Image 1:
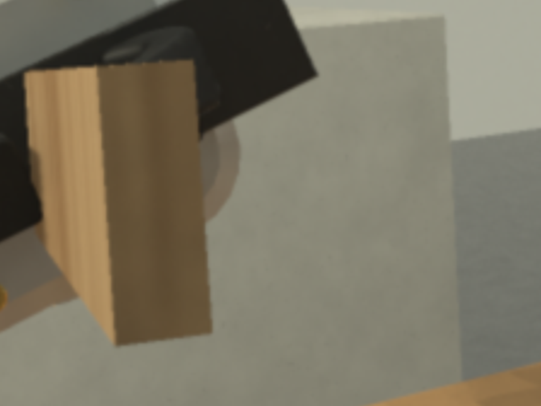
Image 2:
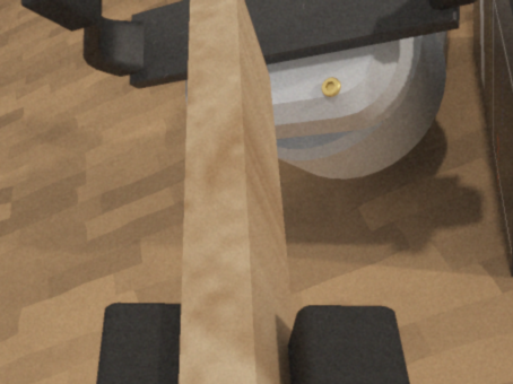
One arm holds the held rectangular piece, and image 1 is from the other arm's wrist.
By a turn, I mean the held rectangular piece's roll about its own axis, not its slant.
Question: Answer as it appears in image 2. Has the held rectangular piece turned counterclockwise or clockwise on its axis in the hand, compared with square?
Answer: counterclockwise
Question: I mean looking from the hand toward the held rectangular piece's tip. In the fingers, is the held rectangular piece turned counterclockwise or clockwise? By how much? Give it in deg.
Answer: counterclockwise, 20.9°
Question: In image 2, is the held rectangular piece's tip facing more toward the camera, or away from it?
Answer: away
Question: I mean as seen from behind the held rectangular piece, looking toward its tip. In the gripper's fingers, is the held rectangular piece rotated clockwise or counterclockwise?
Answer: counterclockwise
